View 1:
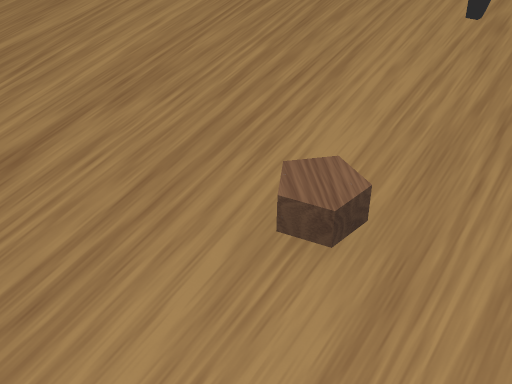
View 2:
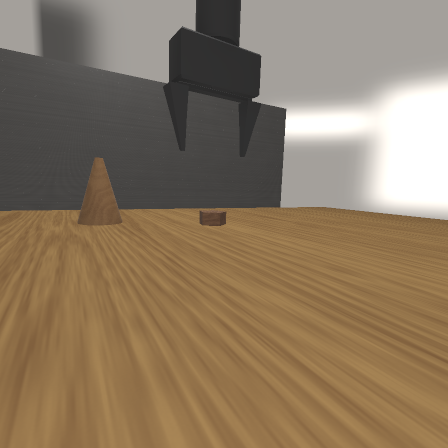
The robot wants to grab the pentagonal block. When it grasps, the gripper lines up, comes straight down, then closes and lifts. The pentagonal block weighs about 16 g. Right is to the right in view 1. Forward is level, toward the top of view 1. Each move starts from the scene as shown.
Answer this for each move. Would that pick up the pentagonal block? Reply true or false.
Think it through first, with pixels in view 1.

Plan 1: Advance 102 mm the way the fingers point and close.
Open fingertips: (220, 173) and (427, 233)
Their height above the table: 9 mm
Way in: clear.
The fingers overlap it by 12 mm from their tips.
Width at the pads: 41 mm
Once gripped, the pads press on it about 20° from head-on.
Weight: about 16 g
Center of mass: (319, 199), 1 mm horizontally from the middle of where it's gripped
The pads can hold that.
Answer: true

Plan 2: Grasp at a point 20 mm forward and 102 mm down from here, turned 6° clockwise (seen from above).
Open fingertips: (226, 146) and (415, 211)
Their height above the table: 9 mm
Way in: clear.
The fingers overlap it by 12 mm from their tips.
They meet a corner or a slope.
That's too steep for friction to hold.
Answer: false

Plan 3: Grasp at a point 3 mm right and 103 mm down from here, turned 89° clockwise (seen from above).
Open fingertips: (279, 271) and (360, 150)
Their height above the table: 7 mm
Way in: clear.
The fingers overlap it by 13 mm from their tips.
Width at the pads: 41 mm
Once gripped, the pads press on it head-on.
Weight: about 16 g
Center of mass: (319, 199), 3 mm horizontally from the middle of where it's gripped
The pads can hold that.
Answer: true
